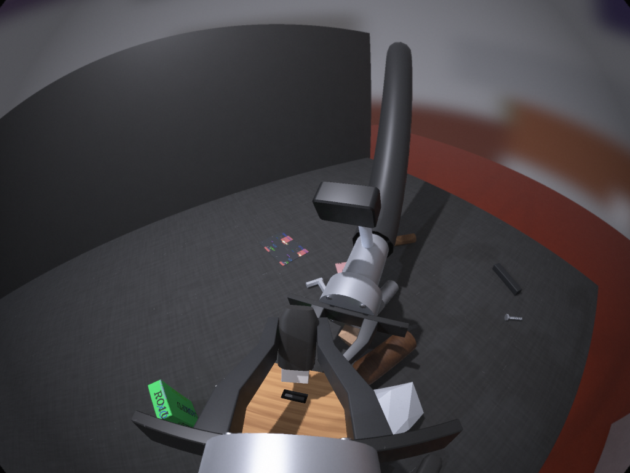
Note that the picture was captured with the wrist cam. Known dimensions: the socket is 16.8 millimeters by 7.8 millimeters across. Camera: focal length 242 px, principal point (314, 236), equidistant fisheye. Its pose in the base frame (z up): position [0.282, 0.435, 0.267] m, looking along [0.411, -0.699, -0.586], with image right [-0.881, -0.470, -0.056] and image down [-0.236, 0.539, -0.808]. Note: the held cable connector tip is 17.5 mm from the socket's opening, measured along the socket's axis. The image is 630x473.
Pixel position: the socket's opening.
(294, 396)
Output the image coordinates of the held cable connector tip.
(294, 379)
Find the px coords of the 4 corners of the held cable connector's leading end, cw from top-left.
(282, 375), (308, 377), (308, 383), (281, 381)
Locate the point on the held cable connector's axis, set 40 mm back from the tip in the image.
(298, 321)
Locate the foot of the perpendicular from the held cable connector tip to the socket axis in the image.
(292, 381)
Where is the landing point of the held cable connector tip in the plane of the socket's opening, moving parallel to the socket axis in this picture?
(296, 394)
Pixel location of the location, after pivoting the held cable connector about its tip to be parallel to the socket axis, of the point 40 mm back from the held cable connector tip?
(291, 334)
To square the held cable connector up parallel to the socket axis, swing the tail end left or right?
Left
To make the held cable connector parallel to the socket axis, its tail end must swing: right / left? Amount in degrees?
Left, 7°
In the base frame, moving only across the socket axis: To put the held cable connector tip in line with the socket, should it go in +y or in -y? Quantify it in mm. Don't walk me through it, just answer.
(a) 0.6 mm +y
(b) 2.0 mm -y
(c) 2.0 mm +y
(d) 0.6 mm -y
c
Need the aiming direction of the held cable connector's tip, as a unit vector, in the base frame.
[-0.16, 0.56, -0.81]
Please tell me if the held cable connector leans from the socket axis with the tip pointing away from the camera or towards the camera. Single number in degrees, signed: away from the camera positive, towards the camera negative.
-19
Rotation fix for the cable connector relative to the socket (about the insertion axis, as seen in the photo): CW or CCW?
CW
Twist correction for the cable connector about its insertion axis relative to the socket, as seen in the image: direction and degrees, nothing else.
clockwise 14°
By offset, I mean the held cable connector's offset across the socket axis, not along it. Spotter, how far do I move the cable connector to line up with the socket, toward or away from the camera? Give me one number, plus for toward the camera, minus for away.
+1.6 mm
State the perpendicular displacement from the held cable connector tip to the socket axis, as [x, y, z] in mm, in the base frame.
[0.2, 2.0, 0.5]
